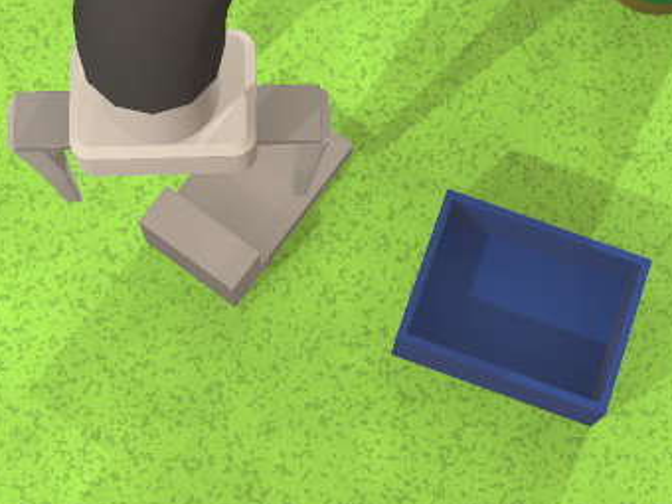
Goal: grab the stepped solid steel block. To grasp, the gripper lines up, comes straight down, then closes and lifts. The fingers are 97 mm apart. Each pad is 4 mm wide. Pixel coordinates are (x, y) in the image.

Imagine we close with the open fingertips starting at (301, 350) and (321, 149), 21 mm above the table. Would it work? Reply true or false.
false
